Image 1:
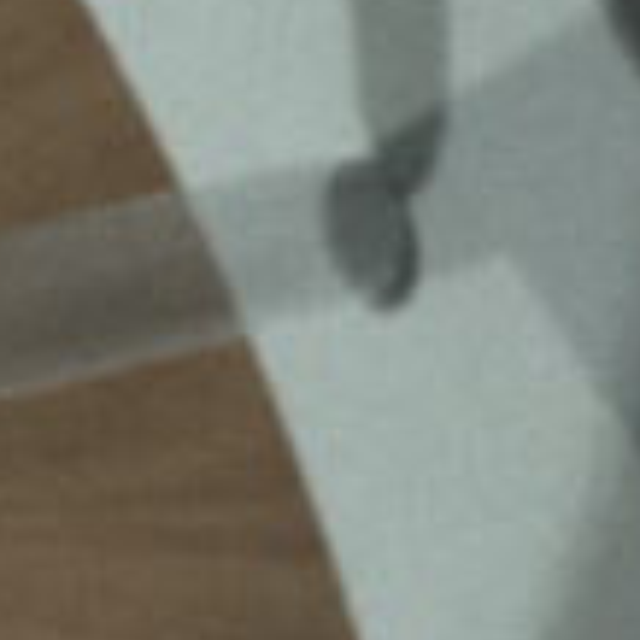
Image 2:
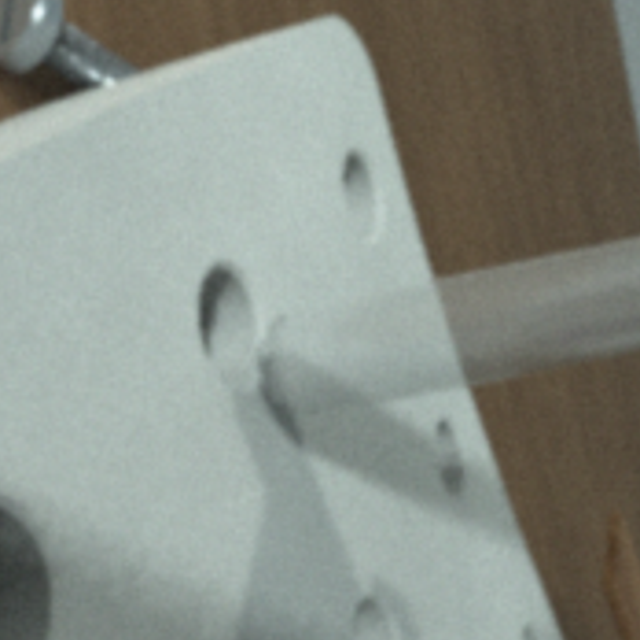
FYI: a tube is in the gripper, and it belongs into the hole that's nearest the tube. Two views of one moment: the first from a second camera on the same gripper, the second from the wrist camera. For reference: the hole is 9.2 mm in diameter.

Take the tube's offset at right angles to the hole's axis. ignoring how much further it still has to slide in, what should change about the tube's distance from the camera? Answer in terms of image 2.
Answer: make it closer

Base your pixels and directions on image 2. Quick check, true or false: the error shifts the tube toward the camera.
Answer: False

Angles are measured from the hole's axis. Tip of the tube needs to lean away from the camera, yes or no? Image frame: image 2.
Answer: Yes

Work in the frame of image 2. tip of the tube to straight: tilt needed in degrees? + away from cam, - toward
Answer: +7°

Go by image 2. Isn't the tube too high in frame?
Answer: No
